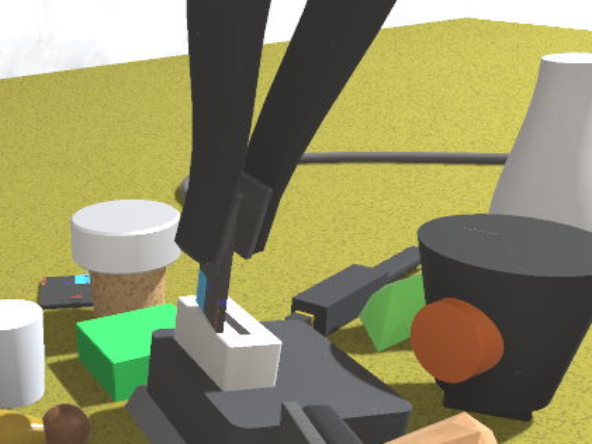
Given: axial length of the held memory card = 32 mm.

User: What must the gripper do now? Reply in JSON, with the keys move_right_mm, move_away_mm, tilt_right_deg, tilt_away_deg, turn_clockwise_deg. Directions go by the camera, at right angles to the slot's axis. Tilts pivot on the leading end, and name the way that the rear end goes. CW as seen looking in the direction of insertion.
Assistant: {"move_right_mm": 5.4, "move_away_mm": 3.9, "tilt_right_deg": 0, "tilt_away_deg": 0, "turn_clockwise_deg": -9}
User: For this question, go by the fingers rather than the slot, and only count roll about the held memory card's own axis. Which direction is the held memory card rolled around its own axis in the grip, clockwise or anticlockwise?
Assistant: clockwise
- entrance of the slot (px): (227,317)
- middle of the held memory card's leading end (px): (208,316)
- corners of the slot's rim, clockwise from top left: (204,302), (215,302), (251,334), (240,335)
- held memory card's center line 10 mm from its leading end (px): (212,284)
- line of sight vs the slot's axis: 68.6°
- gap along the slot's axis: 1.3 mm
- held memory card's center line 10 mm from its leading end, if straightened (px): (212,284)
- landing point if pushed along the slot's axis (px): (208,320)
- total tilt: 0.0°
